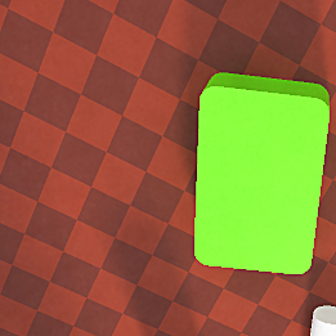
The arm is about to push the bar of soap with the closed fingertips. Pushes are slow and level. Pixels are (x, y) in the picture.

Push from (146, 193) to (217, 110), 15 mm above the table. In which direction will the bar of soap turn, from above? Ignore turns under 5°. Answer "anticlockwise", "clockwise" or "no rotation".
clockwise
